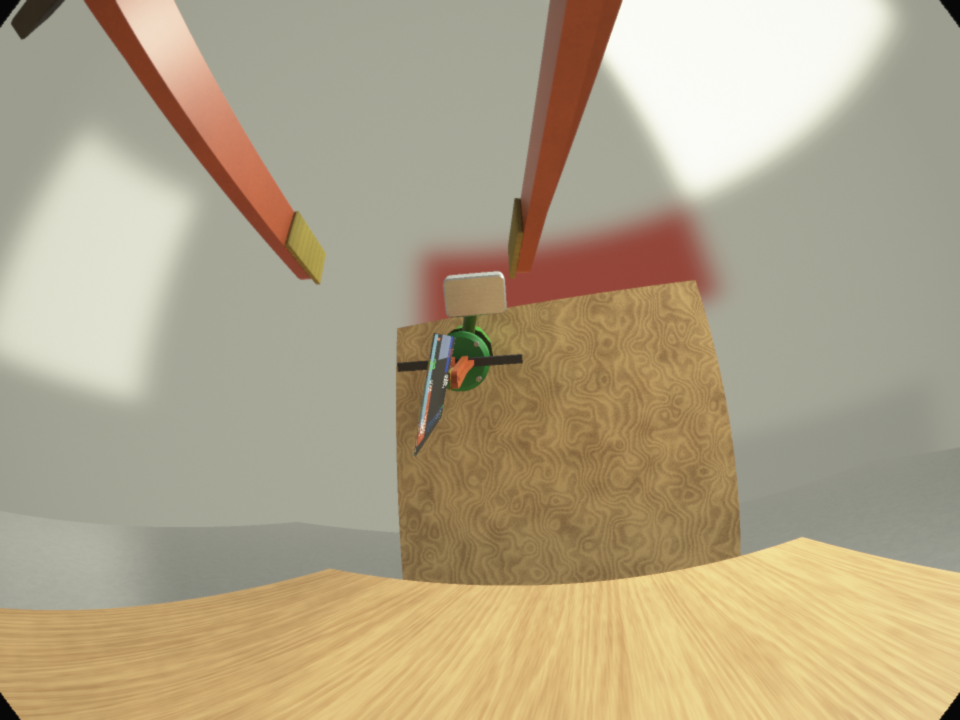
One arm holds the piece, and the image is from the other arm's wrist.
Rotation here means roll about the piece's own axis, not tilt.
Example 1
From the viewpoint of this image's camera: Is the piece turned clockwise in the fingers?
Yes
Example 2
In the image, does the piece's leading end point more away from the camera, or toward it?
Toward
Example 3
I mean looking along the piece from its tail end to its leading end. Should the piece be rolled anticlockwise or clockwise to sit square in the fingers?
Clockwise
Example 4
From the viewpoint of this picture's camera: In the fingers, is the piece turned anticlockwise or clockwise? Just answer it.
Clockwise
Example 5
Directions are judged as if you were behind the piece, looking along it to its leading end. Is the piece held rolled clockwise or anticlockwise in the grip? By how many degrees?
Anticlockwise, 14.3°
